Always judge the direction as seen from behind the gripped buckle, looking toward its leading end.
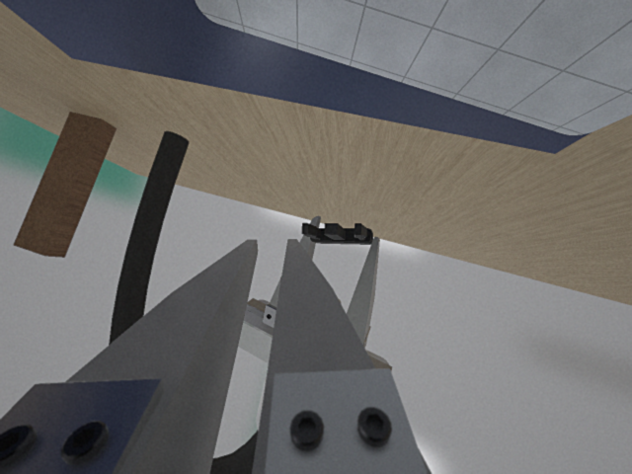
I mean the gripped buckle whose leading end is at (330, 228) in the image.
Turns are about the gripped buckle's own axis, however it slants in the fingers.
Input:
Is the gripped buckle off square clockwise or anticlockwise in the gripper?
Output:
clockwise
